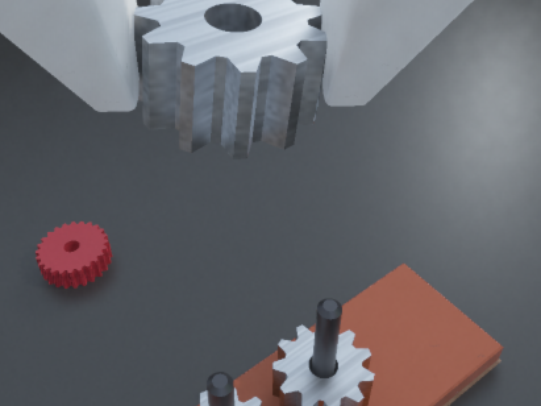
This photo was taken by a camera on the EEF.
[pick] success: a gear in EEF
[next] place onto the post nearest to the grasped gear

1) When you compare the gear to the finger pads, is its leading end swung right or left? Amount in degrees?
Left, 6°
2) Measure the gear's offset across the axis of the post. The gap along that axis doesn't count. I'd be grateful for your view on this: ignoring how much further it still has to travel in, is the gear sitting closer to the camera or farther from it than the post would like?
farther
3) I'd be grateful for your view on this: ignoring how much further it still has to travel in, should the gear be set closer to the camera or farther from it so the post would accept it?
closer
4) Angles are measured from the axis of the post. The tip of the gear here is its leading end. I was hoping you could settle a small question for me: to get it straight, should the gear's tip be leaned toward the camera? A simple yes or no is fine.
No
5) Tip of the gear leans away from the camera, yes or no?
No
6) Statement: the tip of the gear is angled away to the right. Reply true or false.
false
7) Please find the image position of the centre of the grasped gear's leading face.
[226, 101]
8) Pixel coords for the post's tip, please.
[219, 380]
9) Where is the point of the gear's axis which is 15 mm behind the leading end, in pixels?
[232, 21]
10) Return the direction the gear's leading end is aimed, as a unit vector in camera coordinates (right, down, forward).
[-0.07, 0.76, 0.65]
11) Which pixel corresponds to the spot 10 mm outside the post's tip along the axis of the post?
[218, 359]
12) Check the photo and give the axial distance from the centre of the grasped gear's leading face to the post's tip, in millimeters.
86.4 mm
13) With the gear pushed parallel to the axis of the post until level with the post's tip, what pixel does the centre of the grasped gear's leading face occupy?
[237, 372]
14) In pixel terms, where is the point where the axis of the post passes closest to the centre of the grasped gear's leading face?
[199, 110]
